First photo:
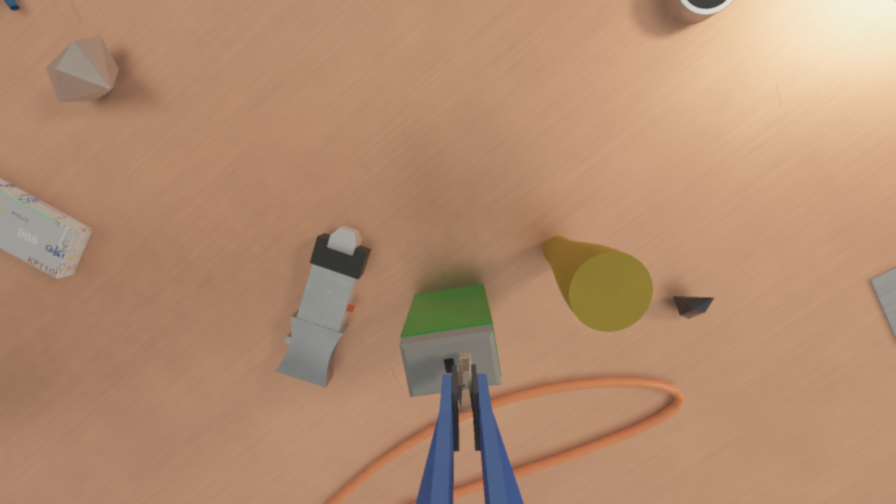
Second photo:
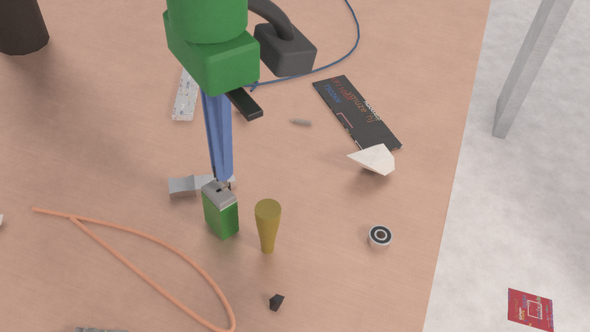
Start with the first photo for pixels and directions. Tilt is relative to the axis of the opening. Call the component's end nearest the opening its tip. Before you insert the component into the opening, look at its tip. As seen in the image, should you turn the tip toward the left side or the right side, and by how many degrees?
The left side, 3 degrees

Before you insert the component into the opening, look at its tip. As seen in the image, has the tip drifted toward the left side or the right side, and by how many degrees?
The right side, 3 degrees

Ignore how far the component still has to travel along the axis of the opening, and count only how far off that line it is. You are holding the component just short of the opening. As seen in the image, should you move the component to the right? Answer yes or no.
No

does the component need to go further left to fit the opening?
yes

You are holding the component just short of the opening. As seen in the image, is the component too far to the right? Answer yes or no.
Yes

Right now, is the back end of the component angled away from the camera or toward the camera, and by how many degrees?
Toward the camera, 3 degrees

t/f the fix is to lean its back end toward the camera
false

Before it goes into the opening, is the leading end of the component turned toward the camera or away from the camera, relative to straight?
away

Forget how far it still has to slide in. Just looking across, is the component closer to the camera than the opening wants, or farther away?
closer

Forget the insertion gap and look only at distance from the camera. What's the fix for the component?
Move it away from the camera.

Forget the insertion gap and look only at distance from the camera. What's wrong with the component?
Too close to the camera.
